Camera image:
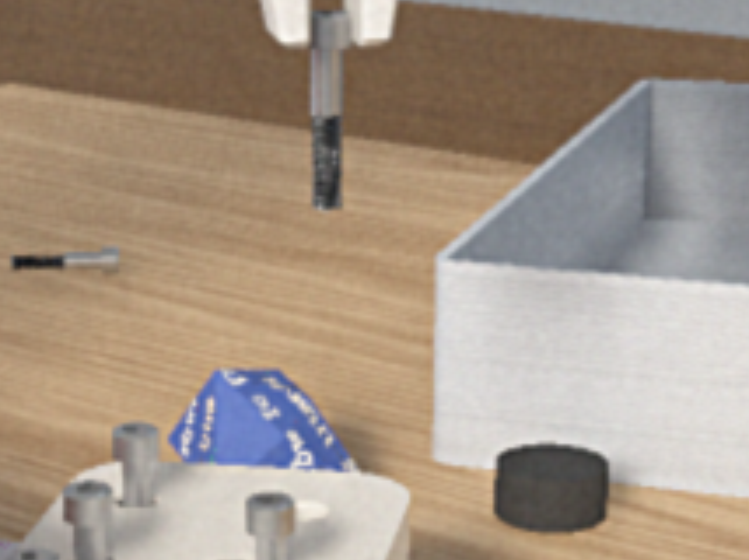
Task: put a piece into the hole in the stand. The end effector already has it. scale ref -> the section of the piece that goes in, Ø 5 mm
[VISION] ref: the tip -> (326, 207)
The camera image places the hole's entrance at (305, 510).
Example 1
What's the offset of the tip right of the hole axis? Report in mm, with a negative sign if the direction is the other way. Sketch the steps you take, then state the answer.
Tip at (326, 207), hole at (305, 510)
Gap along the axis ≈ 49.6 mm
Pushed straight in, it lands at (326, 506)
Its miss has a component of 21.6 px right
Scale that way ≈ 6.14 px/mm
Offset = 21.6 / 6.14 = 3.5 mm
Answer: 3.5
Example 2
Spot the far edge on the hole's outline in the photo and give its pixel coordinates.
(305, 503)
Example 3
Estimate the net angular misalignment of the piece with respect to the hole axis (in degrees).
0°
